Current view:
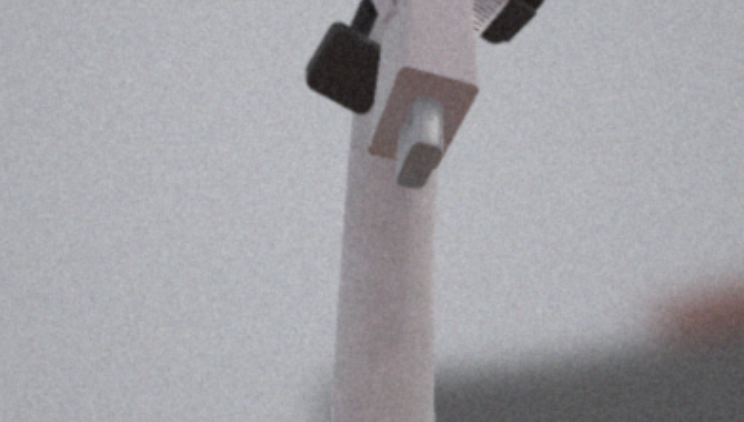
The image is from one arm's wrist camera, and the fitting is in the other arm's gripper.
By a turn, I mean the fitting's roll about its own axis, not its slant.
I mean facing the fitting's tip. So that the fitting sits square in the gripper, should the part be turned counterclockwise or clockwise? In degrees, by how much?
Clockwise, 18°
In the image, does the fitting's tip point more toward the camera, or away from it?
Toward
